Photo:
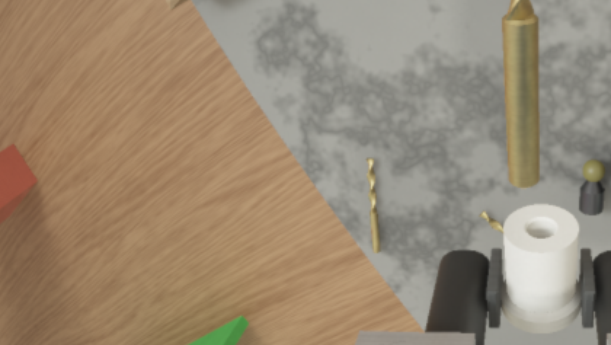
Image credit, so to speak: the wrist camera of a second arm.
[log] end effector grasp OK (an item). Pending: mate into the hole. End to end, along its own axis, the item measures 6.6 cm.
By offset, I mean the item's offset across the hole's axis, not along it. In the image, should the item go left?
No
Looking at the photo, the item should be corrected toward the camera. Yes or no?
No
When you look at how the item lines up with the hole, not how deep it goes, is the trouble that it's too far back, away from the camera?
No
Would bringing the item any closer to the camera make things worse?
Yes
